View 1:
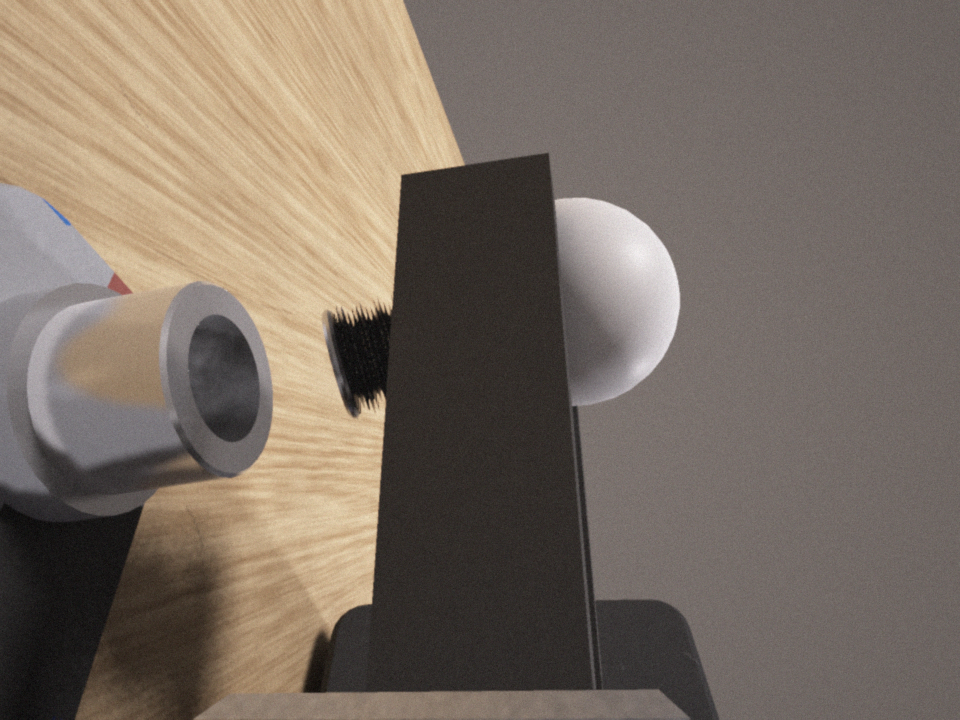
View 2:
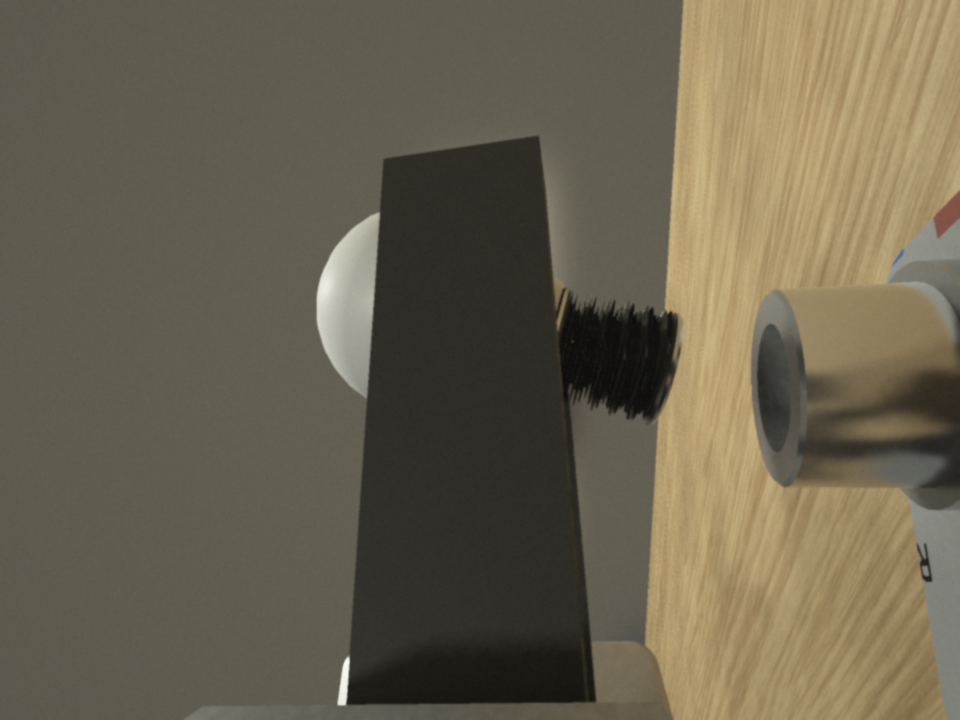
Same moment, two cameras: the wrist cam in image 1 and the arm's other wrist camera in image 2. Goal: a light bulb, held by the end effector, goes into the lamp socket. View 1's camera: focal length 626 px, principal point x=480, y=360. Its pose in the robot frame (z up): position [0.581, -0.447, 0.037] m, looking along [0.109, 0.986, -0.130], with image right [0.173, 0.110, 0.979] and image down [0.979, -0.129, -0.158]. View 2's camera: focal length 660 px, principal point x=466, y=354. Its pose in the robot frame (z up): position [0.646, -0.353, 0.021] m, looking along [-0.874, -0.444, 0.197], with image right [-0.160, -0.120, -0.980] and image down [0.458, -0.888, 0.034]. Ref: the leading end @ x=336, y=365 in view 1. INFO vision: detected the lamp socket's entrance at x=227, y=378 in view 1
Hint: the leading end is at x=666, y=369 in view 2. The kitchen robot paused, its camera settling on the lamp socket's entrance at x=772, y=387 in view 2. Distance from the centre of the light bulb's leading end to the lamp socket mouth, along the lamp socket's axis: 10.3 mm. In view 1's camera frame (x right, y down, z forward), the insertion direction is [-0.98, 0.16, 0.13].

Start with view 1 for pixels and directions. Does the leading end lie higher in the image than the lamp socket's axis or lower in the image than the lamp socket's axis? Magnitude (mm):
Lower, 0.6 mm
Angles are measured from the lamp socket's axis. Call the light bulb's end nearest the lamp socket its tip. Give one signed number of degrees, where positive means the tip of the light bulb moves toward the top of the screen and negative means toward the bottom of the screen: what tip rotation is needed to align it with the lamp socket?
5
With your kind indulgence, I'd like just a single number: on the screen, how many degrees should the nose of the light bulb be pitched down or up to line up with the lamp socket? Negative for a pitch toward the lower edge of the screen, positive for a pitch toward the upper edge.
+5°
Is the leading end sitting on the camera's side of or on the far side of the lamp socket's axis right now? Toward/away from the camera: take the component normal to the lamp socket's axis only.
Far side
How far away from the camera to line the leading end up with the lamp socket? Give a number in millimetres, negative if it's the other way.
-2.9
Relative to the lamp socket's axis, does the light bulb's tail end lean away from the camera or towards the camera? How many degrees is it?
Away, 15°
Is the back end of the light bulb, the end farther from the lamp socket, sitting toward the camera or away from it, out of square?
Away from it
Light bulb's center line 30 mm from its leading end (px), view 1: x=610, y=293
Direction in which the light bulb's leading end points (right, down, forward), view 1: [-0.96, 0.26, -0.14]
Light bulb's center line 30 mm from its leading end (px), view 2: x=384, y=300
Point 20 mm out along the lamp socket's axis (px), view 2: x=570, y=392
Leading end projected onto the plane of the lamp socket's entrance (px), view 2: x=776, y=366
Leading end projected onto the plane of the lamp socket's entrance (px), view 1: x=242, y=381
